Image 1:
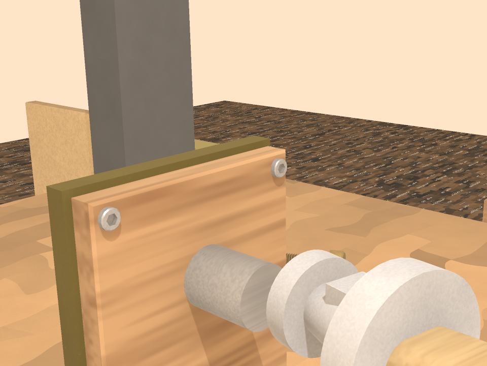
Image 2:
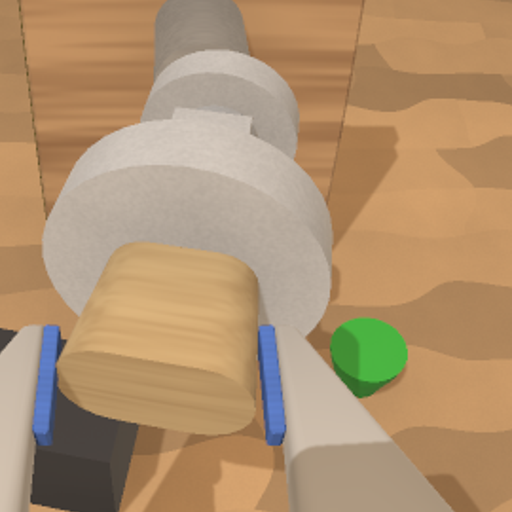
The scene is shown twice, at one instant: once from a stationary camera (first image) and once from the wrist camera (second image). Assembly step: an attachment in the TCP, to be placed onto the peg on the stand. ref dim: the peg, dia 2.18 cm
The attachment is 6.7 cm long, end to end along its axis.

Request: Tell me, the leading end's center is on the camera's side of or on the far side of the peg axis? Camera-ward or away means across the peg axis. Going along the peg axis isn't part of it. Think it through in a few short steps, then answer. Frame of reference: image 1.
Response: Image 1: leading end at x=306, y=298, peg at x=264, y=297
Image 2: leading end at x=223, y=114, peg at x=204, y=86
Let g be the gap along the axis, d the offset away from image 1's camera, and s the offset downward in image 1
s ≈ -4.3 mm
In image 1 it looks 11.8 mm out along the axis: 0.79 g + 0.61 d + 0.01 s = 11.8
In image 2 it looks 3.4 mm across the axis (right is positive): 0.79 d - 0.61 s = 3.4
Solving: g = 14.2 mm, d = 1.0 mm
So: Far side
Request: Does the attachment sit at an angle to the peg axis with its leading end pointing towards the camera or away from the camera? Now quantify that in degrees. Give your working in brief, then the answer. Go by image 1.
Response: If it were straight, the attachment would be seen about 55° from end-on
It's seen about 45° from end-on
Its rear end leans 55 - 45 = 10° towards the camera, so its leading end points away from the camera
So: Away, 10°
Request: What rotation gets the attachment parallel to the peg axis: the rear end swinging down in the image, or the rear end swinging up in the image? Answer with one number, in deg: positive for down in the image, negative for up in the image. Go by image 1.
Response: -6
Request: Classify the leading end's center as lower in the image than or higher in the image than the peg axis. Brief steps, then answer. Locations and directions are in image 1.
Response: Leading end at x=306, y=298, peg at x=264, y=297
Gap along the axis ≈ 14.3 mm
Pushed straight on, it lands at x=271, y=285
Its miss has a component of 14.0 px up in the image
Scale that way ≈ 3.25 px/mm
Offset = 14.0 / 3.25 = 4.3 mm
So: Higher
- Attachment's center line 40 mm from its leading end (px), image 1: x=406, y=352
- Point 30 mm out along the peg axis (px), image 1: x=343, y=328
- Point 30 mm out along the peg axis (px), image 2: x=211, y=178
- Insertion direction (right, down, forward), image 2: [0.00, -0.66, 0.75]
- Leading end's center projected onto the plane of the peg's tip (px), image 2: x=219, y=74
